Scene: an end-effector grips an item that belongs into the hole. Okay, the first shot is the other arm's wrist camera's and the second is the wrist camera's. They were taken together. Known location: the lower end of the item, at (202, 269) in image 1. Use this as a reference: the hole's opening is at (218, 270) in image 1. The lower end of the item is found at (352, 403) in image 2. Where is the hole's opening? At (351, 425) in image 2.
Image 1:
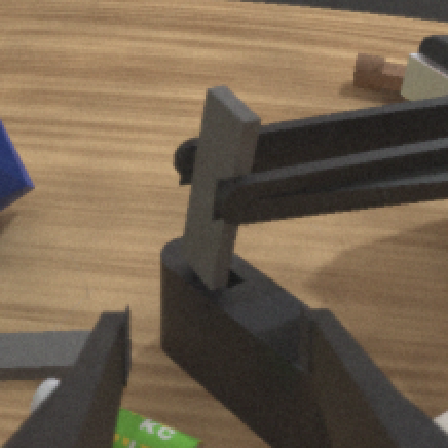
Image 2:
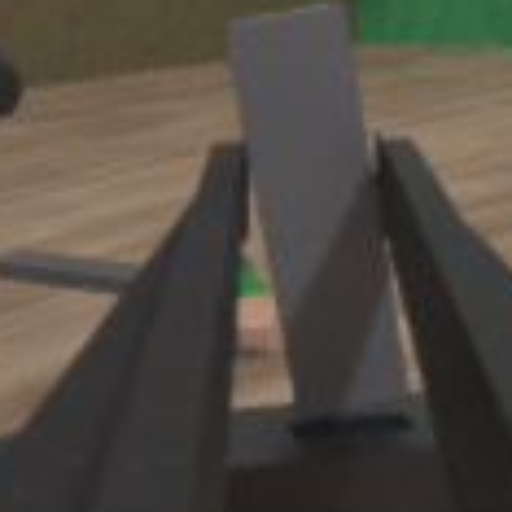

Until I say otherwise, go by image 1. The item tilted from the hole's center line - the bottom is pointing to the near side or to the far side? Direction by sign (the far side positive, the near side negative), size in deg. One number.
7
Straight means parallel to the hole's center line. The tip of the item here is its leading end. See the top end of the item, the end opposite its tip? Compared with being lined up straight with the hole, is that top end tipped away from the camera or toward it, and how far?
Toward the camera, 7 degrees.
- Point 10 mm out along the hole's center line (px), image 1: (219, 242)
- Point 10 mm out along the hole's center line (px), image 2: (350, 359)
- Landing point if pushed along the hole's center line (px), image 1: (202, 273)
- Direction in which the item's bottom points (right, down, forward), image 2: [0.18, 0.96, 0.20]
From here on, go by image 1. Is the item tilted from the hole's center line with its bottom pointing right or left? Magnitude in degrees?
Left, 6 degrees
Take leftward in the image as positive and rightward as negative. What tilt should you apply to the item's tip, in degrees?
-6°
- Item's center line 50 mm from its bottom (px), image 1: (229, 129)
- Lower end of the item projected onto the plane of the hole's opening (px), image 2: (352, 412)
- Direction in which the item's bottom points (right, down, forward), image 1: [-0.13, 0.68, 0.73]
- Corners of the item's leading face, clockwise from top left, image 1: (180, 254), (195, 249), (226, 285), (210, 290)
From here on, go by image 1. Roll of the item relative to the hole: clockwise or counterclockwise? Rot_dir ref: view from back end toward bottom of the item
Clockwise
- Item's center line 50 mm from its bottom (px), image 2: (292, 70)
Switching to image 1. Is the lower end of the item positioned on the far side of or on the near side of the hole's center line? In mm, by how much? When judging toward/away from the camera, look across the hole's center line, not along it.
Near side, 2 mm
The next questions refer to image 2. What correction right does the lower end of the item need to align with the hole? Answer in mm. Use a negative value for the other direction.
0
